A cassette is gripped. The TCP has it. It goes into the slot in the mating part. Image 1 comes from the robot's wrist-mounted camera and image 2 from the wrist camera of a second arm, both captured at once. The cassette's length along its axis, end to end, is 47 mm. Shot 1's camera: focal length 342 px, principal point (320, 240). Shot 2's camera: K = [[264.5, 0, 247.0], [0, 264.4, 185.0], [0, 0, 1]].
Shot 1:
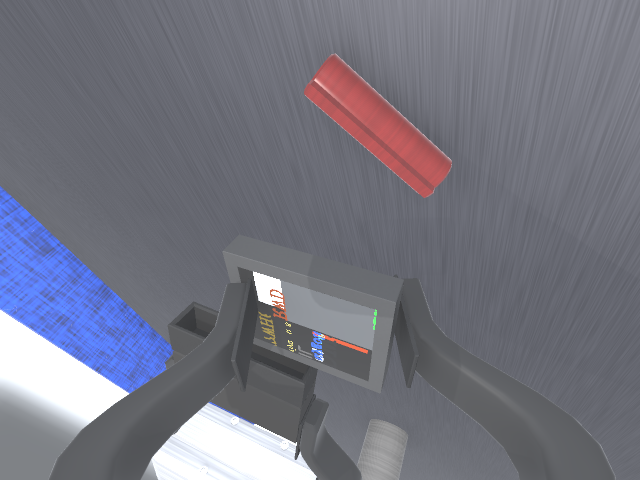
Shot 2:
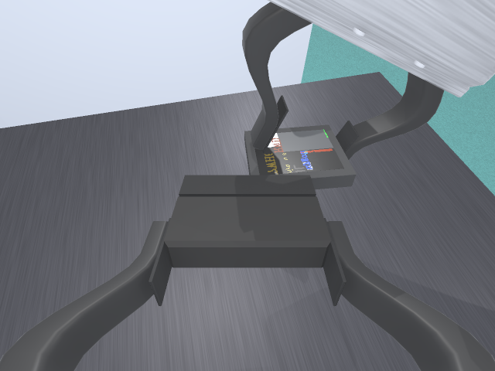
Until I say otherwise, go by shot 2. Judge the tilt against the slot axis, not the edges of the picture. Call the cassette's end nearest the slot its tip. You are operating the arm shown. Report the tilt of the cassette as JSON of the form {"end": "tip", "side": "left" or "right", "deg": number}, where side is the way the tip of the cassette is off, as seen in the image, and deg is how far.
{"end": "tip", "side": "right", "deg": 4}

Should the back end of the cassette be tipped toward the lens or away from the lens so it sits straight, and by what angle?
Away from the lens, 9°

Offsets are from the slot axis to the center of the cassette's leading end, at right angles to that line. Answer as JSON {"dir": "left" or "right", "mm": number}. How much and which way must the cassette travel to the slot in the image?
{"dir": "left", "mm": 29.0}

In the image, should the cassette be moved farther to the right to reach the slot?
No

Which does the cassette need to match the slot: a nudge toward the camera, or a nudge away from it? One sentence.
It needs a nudge toward the camera.

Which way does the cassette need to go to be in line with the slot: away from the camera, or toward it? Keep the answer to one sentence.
It needs to go toward the camera.

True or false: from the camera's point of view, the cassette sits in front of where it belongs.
False
